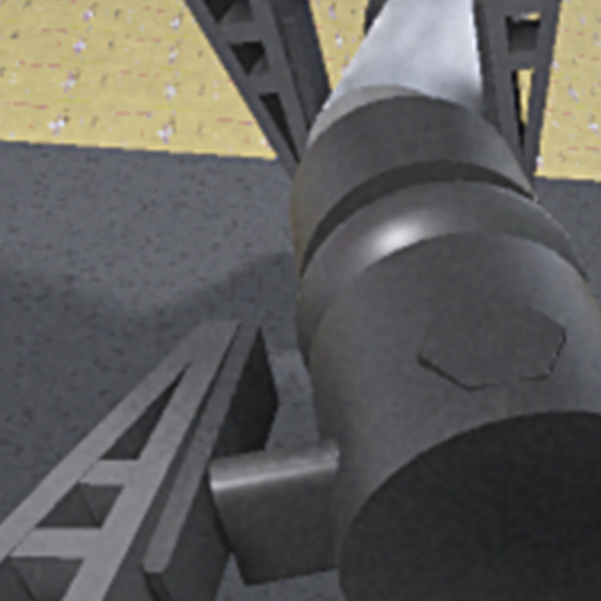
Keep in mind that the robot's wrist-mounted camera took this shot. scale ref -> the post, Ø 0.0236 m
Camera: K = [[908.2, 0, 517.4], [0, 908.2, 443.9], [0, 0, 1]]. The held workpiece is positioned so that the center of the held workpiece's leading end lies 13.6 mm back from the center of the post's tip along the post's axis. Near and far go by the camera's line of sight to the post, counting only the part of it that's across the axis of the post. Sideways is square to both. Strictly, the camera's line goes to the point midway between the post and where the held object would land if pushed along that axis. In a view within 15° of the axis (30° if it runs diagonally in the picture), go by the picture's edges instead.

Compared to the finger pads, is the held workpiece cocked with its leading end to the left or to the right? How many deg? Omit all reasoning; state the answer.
left, 16°
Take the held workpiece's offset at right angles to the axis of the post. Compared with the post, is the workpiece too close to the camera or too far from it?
Too close
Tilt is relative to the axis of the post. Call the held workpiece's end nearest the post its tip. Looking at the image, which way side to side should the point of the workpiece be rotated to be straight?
Right
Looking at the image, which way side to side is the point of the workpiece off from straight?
Left
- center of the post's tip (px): (394,174)
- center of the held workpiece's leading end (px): (408,209)
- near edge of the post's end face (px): (421,91)
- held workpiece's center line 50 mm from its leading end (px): (510,513)
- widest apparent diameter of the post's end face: 183 px
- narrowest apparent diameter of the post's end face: 163 px
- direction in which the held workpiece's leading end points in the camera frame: [-0.25, -0.68, 0.69]
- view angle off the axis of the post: 25°
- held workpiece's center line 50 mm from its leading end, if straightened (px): (320,490)
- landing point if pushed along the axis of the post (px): (423,164)
